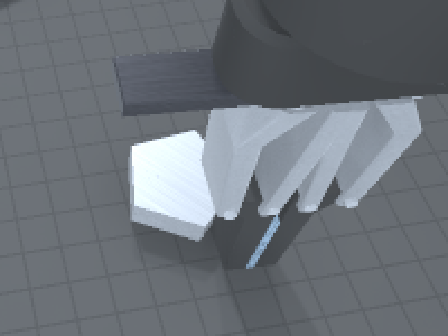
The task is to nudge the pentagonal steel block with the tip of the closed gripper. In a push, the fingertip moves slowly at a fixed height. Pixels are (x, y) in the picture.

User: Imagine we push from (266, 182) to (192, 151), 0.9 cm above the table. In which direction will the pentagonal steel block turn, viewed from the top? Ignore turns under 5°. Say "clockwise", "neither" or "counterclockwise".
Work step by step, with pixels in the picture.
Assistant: In the picture, it goes mostly left.
The center of mass is at (178, 184).
The push's line passes above the center of mass.
Pushing left, above the center of mass, turns it counterclockwise.
Answer: counterclockwise
